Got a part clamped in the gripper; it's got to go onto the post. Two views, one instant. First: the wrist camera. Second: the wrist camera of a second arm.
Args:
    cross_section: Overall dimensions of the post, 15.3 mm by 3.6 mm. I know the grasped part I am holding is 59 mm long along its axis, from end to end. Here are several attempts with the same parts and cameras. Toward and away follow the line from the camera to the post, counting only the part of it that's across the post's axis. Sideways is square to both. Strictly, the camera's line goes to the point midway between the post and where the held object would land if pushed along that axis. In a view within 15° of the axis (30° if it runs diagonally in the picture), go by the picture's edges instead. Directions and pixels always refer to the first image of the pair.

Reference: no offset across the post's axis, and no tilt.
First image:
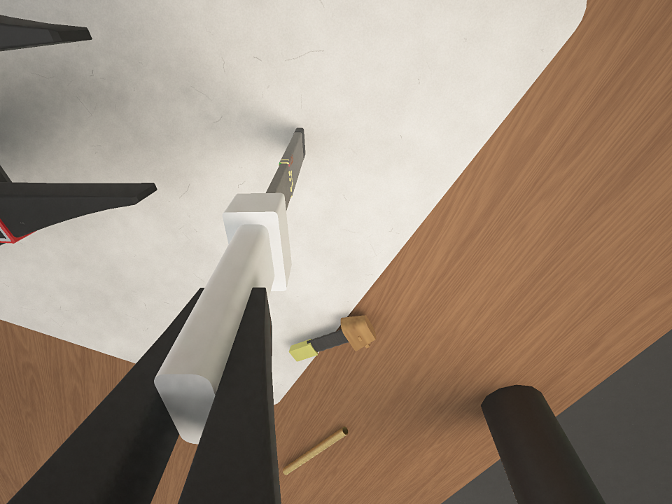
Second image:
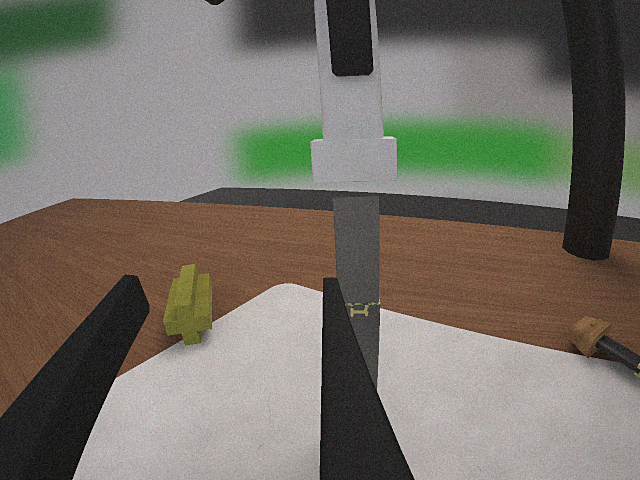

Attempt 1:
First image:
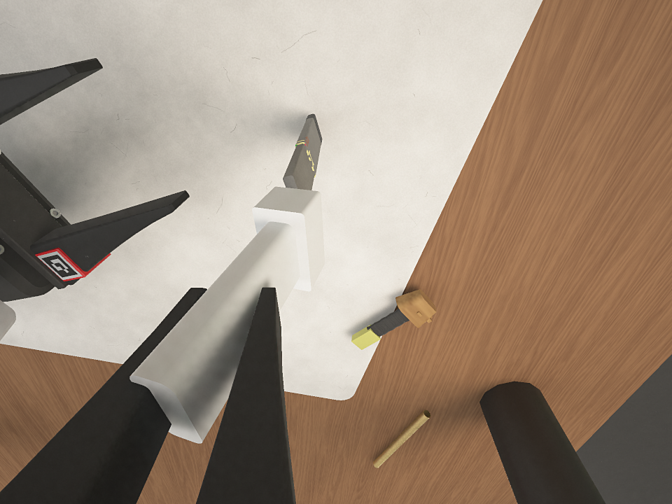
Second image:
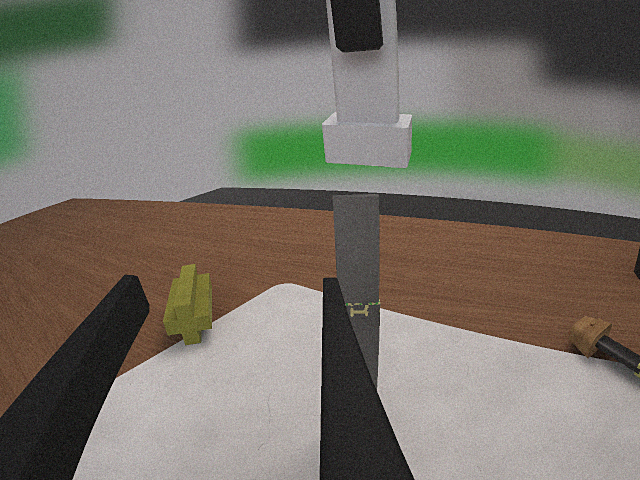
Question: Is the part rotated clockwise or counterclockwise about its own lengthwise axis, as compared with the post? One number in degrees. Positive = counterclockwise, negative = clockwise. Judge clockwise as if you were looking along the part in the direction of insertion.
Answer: -15
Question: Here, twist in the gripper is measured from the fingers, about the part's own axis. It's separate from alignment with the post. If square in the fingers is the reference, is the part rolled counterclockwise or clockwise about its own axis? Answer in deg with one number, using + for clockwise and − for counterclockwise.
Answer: -1
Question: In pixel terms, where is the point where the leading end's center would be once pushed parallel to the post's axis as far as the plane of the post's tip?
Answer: (304,210)
